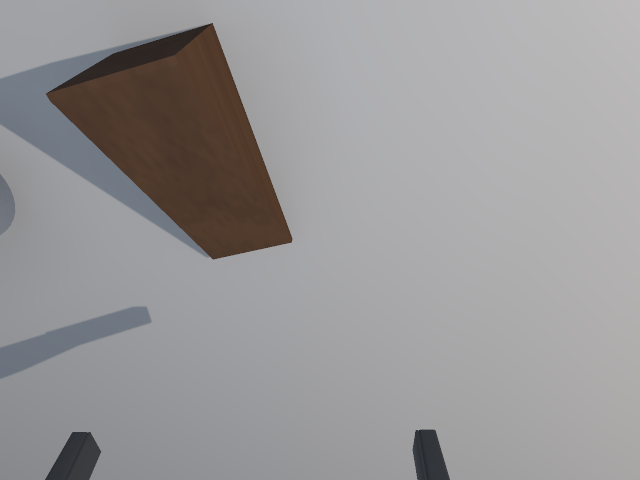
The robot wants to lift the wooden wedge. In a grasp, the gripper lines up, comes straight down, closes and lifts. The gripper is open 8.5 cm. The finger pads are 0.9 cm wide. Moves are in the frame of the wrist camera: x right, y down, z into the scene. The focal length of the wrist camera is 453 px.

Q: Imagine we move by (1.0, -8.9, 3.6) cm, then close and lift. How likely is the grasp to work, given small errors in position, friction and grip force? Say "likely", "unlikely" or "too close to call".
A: unlikely

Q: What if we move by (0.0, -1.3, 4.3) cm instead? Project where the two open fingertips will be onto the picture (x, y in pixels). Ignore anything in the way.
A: (154, 352) and (389, 349)

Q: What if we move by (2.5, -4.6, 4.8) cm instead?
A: (226, 263) and (454, 259)

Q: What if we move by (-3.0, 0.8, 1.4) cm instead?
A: (19, 447) and (302, 446)
